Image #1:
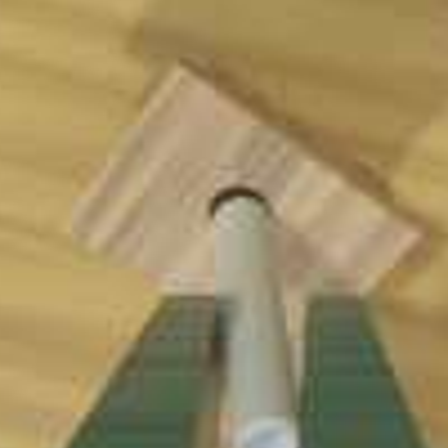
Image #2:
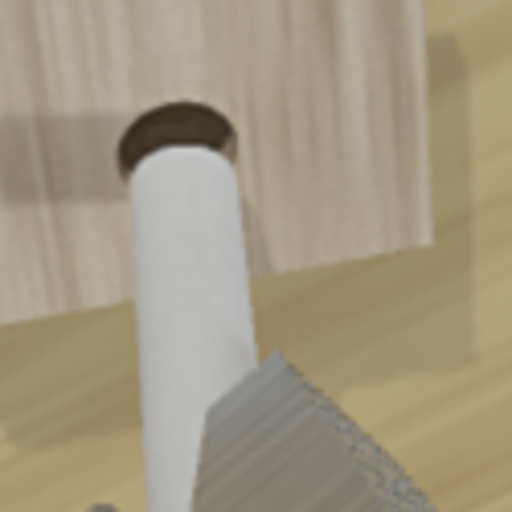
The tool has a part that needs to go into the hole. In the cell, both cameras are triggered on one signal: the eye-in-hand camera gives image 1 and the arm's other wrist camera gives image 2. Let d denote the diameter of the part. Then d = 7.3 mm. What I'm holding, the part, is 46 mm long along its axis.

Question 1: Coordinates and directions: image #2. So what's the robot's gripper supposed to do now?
Tilt the part's back end 8 degrees to the right and 5 degrees toward the viewer, pivoting on its tip. Move the part 0.6 mm toward the viewer. Then guide it straight in.
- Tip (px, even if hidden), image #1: (241, 220)
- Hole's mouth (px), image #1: (240, 215)
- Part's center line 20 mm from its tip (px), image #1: (251, 304)
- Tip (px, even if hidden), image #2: (182, 179)
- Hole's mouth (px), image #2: (177, 152)
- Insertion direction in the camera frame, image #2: [-0.19, -0.58, 0.79]
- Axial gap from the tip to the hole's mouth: 2.3 mm
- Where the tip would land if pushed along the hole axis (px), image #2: (177, 159)
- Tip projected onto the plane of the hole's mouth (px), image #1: (243, 212)

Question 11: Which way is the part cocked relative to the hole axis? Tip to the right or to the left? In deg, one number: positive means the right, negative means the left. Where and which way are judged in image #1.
-9
